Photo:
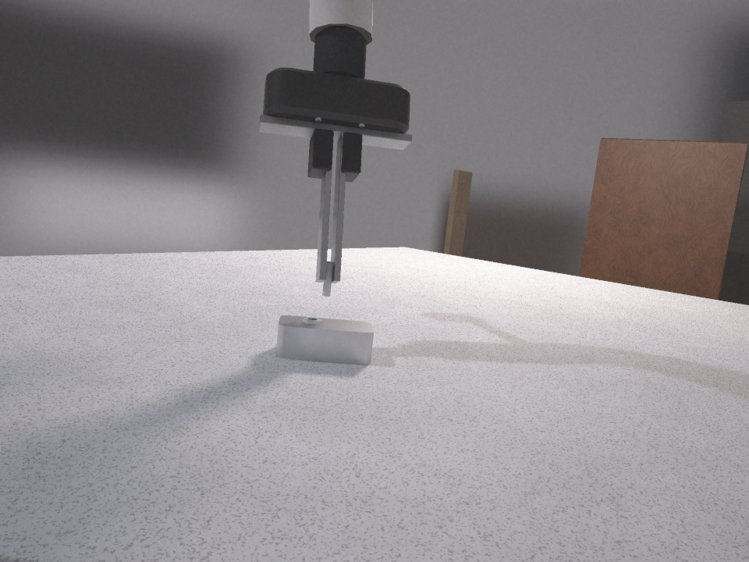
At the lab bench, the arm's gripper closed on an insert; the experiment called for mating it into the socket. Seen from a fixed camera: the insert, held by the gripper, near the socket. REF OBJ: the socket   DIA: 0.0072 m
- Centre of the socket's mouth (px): [312, 319]
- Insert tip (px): [326, 295]
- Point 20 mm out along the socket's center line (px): [314, 293]
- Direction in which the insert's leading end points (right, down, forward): [-0.11, 0.98, 0.14]
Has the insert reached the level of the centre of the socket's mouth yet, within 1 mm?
No
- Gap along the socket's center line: 15.0 mm
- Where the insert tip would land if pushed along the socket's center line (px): [324, 314]
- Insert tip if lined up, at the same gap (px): [314, 299]
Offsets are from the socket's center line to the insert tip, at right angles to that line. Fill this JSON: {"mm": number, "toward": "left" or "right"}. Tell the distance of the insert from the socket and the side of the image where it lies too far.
{"mm": 8.8, "toward": "right"}
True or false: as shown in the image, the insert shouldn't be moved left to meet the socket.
False
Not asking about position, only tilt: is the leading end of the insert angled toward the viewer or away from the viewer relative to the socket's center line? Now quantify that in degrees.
Unclear from this view: probably between 13° toward and 16° away. I'd look again from closer, or from another side.
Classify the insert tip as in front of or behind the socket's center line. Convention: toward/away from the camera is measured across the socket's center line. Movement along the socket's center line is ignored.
Behind
